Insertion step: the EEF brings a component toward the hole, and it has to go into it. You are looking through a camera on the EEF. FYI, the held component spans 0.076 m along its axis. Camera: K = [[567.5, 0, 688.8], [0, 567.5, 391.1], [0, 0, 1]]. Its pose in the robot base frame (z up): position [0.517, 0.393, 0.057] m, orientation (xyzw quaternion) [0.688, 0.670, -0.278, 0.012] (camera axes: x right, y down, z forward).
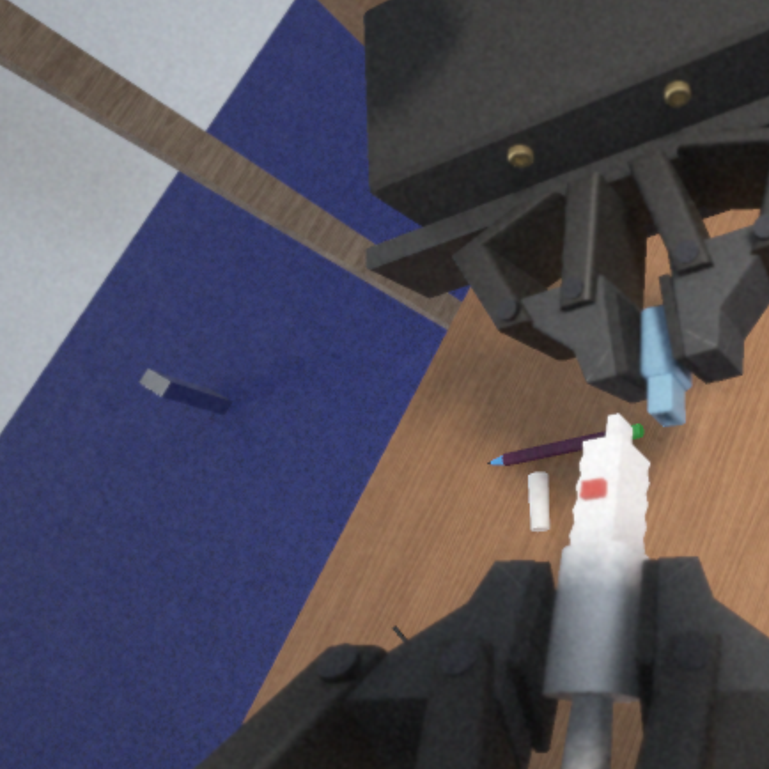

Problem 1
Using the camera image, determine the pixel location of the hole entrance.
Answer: [667, 419]
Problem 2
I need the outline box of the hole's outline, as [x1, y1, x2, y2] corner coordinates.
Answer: [655, 412, 678, 425]
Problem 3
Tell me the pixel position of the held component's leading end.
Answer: [620, 421]
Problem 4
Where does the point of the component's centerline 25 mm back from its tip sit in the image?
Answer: [608, 547]
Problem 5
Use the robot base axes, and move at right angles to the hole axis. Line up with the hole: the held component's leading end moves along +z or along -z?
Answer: -z
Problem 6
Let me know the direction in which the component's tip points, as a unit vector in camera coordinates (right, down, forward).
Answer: [0.02, -0.83, 0.56]
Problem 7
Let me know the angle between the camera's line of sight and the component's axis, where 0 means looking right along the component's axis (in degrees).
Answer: 59
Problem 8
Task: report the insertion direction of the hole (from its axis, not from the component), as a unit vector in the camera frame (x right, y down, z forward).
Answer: [-0.02, -0.91, 0.41]
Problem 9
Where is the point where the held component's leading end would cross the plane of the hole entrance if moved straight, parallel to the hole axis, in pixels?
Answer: [620, 415]
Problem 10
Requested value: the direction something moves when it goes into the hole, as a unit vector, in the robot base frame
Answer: [-1.00, -0.09, -0.02]
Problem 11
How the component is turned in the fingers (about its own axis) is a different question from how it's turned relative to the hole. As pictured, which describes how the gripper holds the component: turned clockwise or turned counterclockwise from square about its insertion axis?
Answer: It's held turned counterclockwise from square.
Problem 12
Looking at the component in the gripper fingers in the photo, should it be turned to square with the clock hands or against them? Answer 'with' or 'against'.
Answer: with
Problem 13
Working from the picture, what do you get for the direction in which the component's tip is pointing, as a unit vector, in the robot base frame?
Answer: [-0.98, -0.12, -0.18]
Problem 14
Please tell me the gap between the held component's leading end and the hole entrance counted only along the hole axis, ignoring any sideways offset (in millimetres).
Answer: 1.3
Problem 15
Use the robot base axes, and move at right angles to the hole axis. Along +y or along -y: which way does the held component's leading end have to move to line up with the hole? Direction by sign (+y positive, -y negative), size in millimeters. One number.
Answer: 7.3
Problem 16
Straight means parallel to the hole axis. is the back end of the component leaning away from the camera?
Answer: no
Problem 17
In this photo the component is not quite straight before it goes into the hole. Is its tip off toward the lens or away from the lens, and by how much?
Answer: Away from the lens, 9°
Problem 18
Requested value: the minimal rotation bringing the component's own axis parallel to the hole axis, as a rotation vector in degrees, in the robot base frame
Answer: [-1, 10, -2]
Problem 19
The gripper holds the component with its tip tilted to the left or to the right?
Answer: The tip is tilted to the right.
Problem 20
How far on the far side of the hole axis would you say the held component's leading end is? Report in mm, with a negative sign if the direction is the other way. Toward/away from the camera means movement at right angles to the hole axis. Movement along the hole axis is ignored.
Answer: -1.6
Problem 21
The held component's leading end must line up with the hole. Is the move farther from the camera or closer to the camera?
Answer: Farther
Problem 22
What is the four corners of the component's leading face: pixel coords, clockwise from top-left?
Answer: [607, 415], [618, 413], [633, 428], [622, 430]
